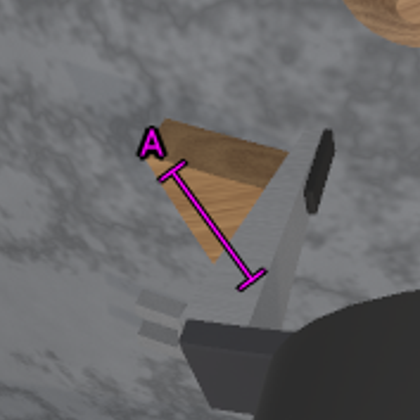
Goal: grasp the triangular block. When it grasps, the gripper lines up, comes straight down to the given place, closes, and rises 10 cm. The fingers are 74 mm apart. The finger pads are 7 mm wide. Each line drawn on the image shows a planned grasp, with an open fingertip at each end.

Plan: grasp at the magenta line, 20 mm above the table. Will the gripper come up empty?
Yes.
